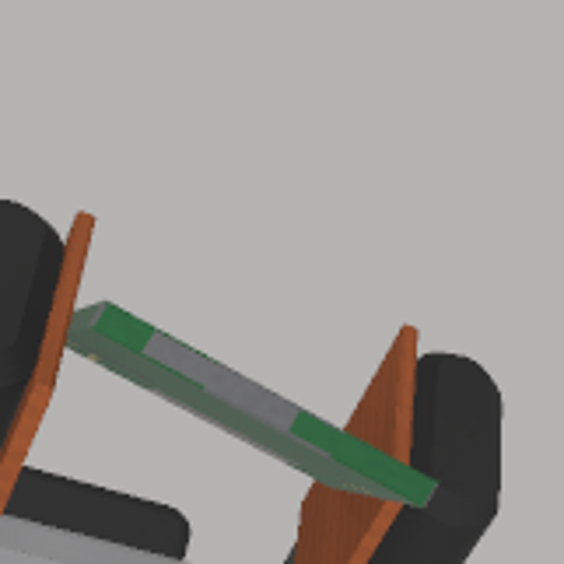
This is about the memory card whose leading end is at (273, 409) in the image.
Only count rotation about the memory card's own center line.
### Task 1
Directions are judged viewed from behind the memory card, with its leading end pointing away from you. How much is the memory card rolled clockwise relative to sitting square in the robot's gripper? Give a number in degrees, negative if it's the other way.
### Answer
-12
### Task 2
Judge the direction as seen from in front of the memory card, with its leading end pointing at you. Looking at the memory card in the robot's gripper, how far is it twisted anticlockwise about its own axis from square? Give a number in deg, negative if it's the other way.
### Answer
-12
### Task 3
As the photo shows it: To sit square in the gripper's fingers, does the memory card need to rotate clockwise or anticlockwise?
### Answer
Anticlockwise
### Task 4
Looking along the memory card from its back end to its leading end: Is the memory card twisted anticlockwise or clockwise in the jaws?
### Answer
Anticlockwise
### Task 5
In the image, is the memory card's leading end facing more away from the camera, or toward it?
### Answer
Toward
